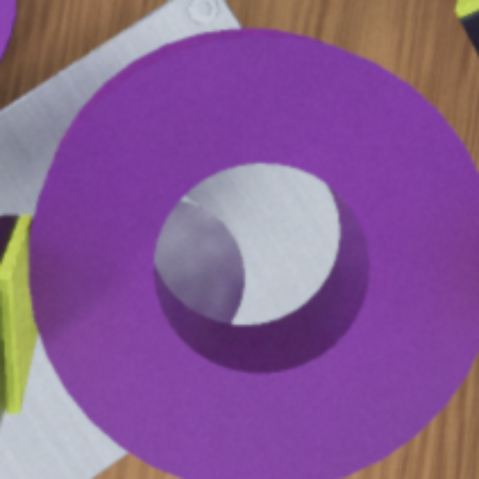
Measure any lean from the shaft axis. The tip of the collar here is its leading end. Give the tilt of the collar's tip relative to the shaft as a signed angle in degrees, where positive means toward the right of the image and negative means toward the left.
+6°
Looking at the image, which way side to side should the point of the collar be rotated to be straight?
Left
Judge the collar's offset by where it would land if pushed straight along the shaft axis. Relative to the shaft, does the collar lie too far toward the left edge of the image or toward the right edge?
It lies too far toward the right edge.
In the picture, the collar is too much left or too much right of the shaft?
Too much right
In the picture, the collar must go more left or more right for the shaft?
More left
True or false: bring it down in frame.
True
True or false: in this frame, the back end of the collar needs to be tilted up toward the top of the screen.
True
